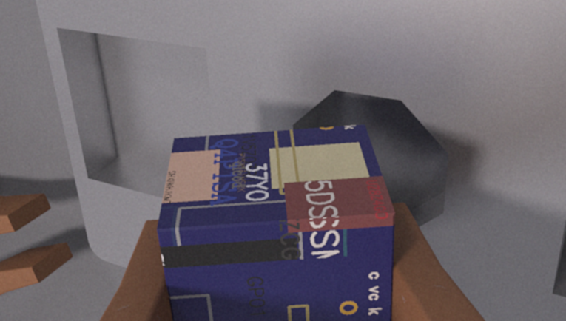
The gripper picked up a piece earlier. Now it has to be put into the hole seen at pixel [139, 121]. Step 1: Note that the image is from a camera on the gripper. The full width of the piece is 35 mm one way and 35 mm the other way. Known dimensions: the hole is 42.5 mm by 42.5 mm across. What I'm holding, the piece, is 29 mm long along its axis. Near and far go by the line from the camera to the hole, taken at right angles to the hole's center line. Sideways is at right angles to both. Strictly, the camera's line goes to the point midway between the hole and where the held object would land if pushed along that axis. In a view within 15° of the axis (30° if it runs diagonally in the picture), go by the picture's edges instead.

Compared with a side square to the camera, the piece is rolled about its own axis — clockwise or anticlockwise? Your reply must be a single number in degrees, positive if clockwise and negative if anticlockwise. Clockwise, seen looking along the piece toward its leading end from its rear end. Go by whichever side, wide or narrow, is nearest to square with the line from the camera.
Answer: 0.0
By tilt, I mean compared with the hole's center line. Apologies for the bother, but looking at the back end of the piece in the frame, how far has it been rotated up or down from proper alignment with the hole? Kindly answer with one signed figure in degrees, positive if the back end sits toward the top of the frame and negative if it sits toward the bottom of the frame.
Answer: -20.1°
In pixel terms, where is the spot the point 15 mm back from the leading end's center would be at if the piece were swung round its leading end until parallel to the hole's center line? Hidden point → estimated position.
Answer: (236,252)
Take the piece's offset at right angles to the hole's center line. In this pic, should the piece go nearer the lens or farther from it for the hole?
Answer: Farther
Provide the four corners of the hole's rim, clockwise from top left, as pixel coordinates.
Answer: (56,27), (205,48), (222,213), (87,178)
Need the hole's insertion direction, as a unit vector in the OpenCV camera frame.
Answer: [0.48, -0.44, 0.76]
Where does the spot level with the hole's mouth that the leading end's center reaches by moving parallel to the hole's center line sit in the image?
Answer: (309,169)
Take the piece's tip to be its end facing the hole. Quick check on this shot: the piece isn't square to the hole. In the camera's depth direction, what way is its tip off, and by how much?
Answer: Away from the camera, 21.9°
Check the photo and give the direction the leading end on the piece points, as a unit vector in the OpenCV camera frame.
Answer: [-0.02, -0.47, 0.88]
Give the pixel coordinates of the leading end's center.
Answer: (274,209)
